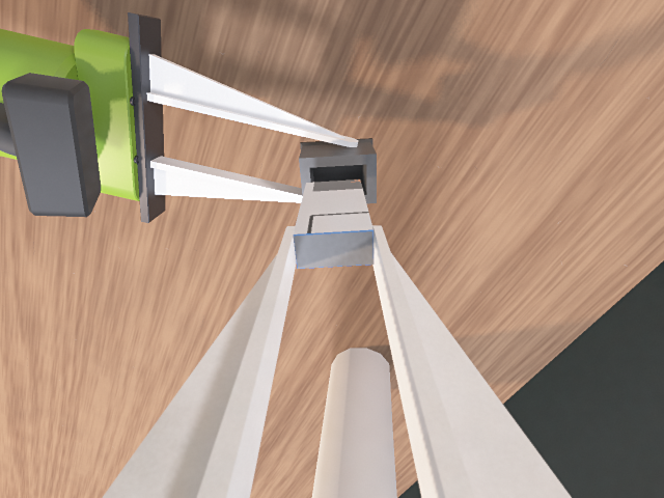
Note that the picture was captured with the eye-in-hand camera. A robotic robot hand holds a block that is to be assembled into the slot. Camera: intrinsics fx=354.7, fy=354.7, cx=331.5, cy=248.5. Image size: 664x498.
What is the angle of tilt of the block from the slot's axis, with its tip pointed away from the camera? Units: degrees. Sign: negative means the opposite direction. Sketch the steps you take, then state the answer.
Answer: Tip at (333, 193)
50 mm back along its center line: (334, 231)
If it were straight, that would be at (335, 235)
The difference has a component of 4.3 px toward the camera
At about 2.3 px/mm, that's 4.3 / 2.3 = 1.9 mm
Its rear end leans asin(1.9 / 50) = 2° that way, so its tip points away from the camera
Answer: 2
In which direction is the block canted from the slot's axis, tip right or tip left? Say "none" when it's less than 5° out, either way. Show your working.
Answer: Tip at (333, 193)
50 mm back along its center line: (334, 231)
If it were straight, that would be at (335, 235)
The difference has a component of 1.2 px left
At about 2.55 px/mm, that's 1.2 / 2.55 = 0.5 mm
Its rear end leans asin(0.5 / 50) = 1° that way, so its tip points right
Answer: none
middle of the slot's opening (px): (338, 181)
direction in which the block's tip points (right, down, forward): [0.00, -0.44, 0.90]
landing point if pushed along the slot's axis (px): (333, 181)
